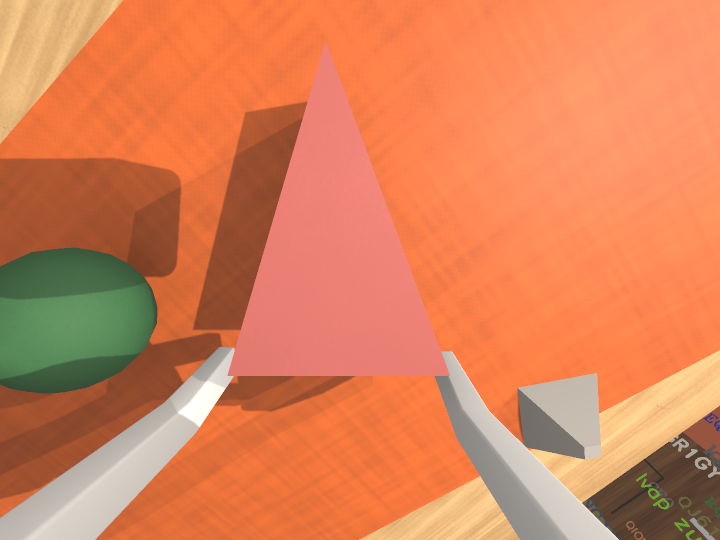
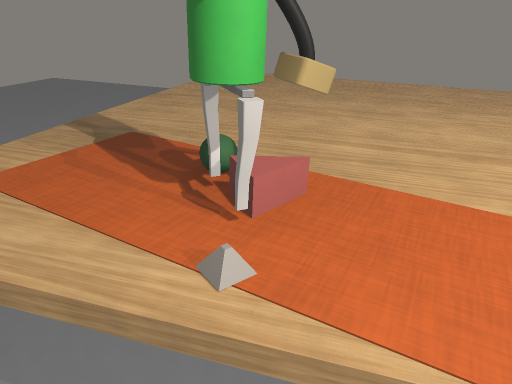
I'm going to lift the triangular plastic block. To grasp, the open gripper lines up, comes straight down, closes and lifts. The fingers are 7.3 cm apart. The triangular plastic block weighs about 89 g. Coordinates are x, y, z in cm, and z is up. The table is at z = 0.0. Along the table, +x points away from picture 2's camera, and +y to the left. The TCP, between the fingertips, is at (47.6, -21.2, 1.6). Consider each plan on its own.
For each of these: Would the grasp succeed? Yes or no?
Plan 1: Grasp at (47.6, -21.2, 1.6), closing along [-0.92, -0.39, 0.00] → No
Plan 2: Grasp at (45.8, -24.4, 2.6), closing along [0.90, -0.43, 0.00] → No
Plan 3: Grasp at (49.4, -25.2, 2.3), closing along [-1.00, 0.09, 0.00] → No
